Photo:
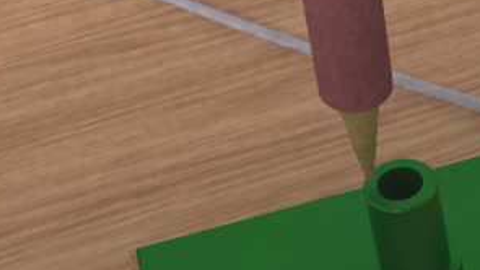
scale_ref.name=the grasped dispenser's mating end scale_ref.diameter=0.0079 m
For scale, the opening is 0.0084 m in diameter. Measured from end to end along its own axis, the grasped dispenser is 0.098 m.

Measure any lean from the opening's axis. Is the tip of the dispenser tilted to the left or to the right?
The tip is tilted to the left.
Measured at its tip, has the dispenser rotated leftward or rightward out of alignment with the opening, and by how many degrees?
Leftward, 2.6°
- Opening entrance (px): (400, 183)
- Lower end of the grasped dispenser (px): (369, 177)
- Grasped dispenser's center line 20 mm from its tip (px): (357, 95)
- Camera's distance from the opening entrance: 27.9 cm
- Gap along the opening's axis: 2 mm
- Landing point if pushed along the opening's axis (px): (371, 185)
